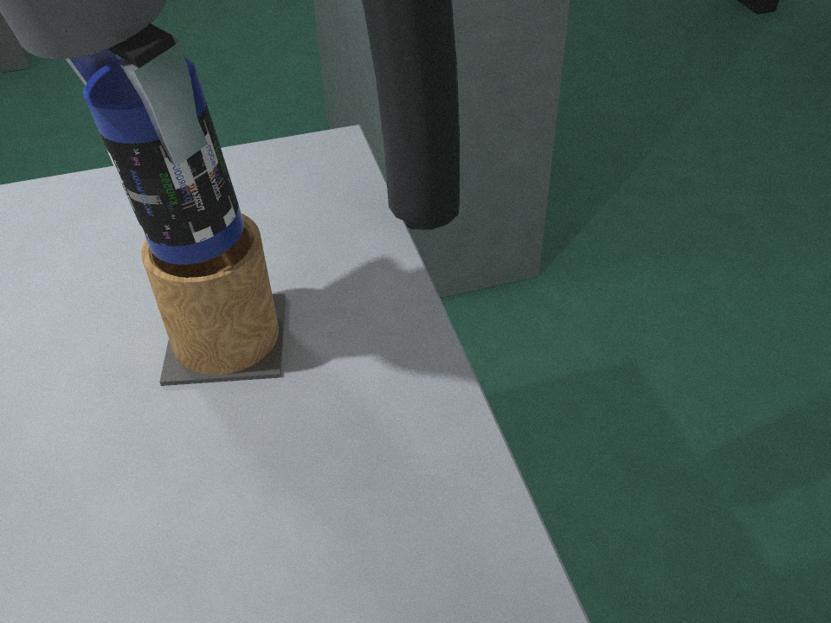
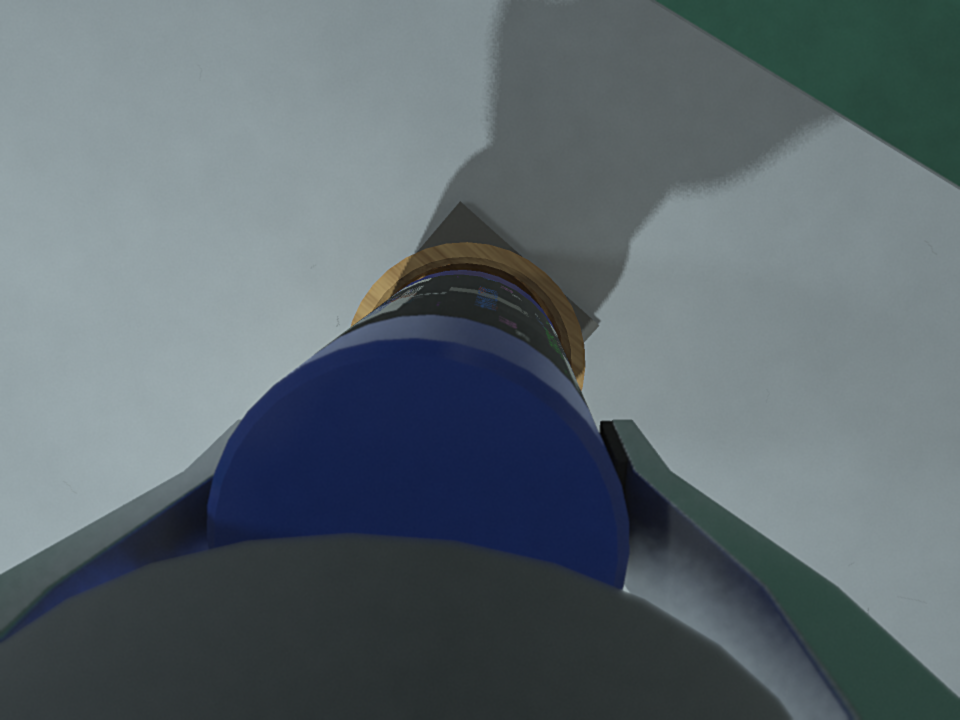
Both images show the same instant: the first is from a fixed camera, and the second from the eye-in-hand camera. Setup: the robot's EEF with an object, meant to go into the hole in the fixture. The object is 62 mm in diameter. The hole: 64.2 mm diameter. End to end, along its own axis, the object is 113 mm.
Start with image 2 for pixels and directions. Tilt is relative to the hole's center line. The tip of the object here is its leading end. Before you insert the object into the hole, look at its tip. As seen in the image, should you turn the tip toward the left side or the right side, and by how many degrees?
The left side, 2 degrees
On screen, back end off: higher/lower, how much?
Lower, 4°
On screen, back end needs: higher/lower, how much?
Higher, 4°
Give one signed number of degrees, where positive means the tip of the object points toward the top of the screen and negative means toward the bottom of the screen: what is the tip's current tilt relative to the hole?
4
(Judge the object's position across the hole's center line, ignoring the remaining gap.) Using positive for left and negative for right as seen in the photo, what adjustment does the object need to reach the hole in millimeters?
-0.7 mm
